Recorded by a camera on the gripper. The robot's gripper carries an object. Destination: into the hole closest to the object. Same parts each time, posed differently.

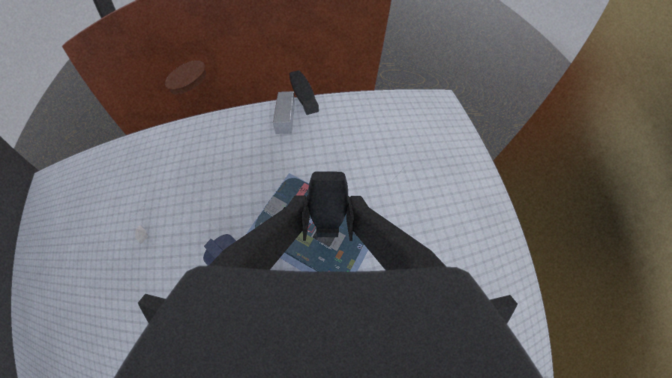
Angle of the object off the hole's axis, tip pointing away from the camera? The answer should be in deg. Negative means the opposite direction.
0
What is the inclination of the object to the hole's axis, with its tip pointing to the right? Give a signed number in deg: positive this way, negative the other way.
0
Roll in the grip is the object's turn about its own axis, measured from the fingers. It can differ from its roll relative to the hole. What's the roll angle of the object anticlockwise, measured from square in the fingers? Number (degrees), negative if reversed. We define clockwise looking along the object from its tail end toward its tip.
0
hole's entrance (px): (324, 236)
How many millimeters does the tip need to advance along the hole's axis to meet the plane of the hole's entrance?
Can't tell exactly from this far: roughly 10 to 32 mm. A closer look would settle it.

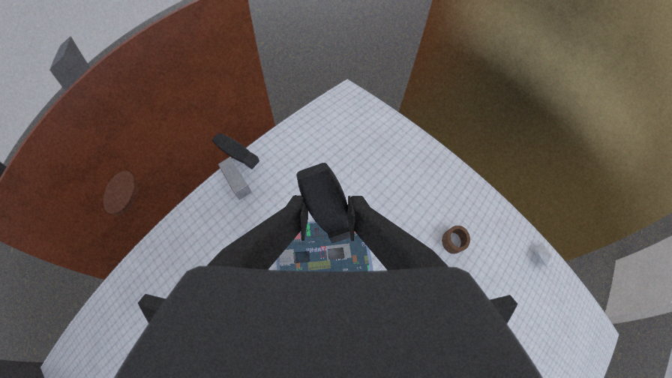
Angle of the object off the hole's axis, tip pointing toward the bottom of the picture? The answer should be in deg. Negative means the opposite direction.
5
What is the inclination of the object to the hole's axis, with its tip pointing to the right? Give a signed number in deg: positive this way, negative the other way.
12
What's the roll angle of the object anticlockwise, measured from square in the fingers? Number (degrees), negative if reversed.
16
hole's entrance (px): (335, 253)
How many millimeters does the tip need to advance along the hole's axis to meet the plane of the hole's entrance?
Can't tell exactly when looking along the axis: roughly 62 to 89 mm. A look from the side would help.

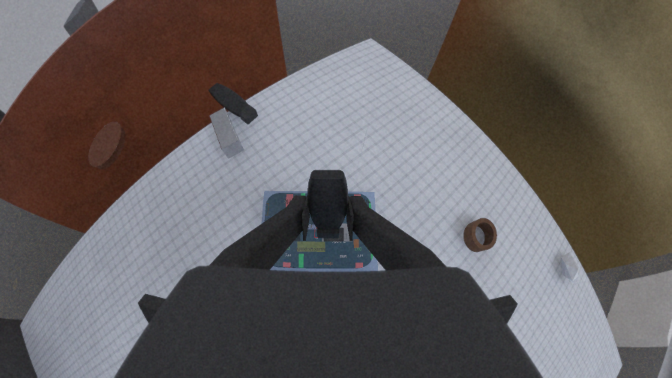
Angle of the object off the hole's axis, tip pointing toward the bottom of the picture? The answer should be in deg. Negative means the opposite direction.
7
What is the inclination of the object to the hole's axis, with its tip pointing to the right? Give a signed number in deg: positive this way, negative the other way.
0
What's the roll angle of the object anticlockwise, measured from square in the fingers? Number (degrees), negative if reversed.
0
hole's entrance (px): (333, 234)
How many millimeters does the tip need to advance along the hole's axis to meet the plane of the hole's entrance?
Can't tell exactly when looking along the axis: roughly 7 to 28 mm. A look from the side would help.

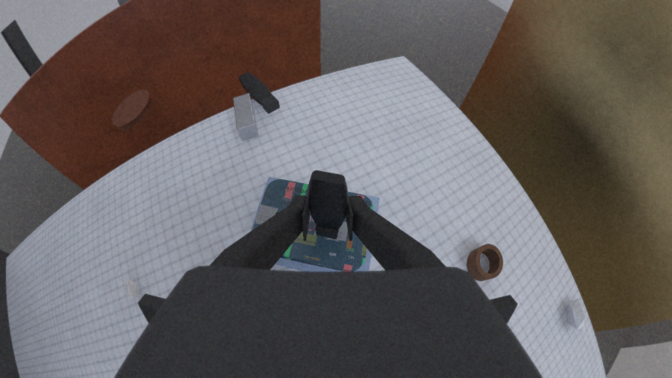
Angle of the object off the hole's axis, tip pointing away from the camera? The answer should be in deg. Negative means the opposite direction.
0
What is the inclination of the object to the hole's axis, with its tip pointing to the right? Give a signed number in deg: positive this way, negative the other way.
0
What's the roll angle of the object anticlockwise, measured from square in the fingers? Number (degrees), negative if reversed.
-11
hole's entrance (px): (327, 230)
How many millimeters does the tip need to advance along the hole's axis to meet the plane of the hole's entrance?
Can't tell exactly from this far: roughly 0 to 15 mm. A closer look would settle it.

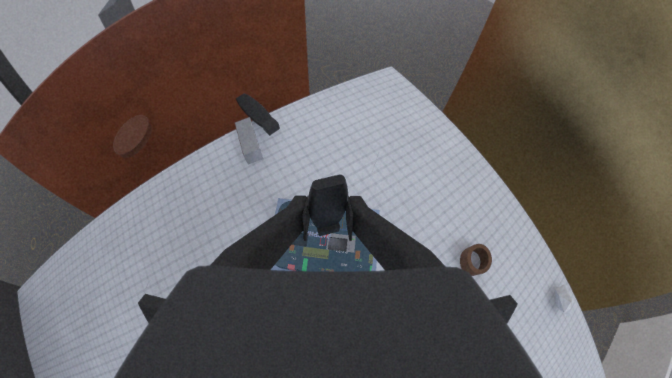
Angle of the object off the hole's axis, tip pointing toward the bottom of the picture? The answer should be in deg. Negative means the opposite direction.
-2
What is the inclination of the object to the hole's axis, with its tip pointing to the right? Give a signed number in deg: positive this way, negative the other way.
0
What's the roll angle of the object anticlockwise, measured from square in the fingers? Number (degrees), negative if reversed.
15
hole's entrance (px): (337, 244)
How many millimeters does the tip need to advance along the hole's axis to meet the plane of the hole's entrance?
Can't tell exactly when looking along the axis: roughly 24 to 47 mm. A look from the side would help.

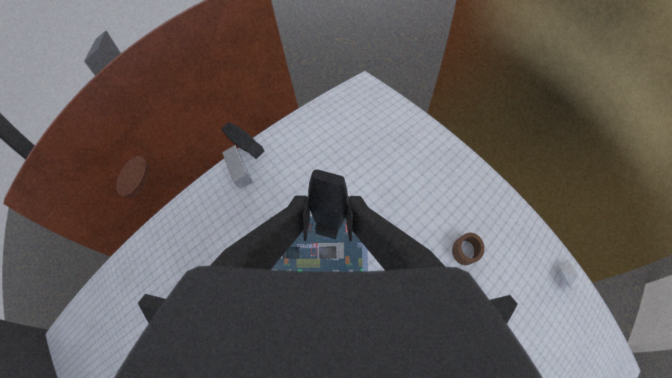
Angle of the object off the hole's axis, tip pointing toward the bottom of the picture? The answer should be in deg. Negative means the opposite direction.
0
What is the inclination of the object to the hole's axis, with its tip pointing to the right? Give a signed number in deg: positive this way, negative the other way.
-6
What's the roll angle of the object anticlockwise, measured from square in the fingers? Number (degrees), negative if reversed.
-16
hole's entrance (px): (327, 252)
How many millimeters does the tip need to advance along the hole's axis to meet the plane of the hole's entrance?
Can't tell exactly when looking along the axis: roughly 40 to 64 mm. A look from the side would help.

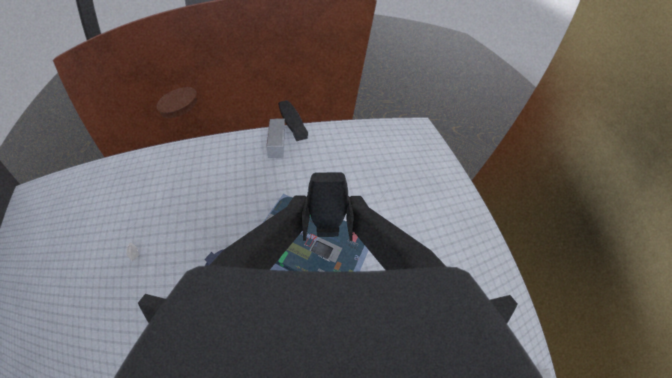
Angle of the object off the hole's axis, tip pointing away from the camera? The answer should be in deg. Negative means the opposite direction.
10
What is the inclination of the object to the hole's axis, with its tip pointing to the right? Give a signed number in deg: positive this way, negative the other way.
3
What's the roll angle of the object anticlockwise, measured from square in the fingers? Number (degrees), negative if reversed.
2
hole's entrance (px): (322, 249)
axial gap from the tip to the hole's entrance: 29 mm

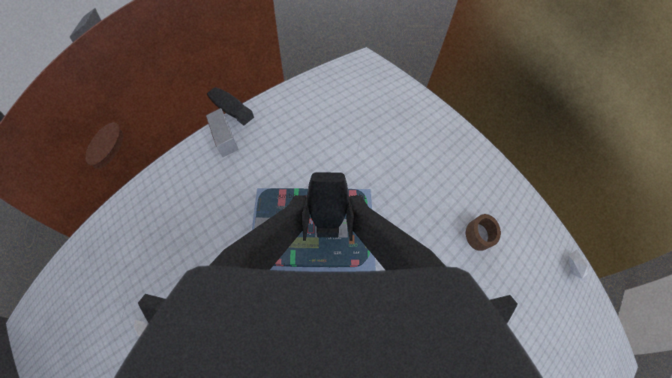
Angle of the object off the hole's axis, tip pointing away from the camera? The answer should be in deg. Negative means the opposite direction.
0
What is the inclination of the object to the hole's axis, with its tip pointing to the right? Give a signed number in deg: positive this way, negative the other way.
0
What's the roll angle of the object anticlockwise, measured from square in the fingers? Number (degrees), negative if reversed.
0
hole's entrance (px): (327, 230)
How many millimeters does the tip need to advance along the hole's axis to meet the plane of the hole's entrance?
Can't tell exactly from this far: roughly 0 to 15 mm. A closer look would settle it.
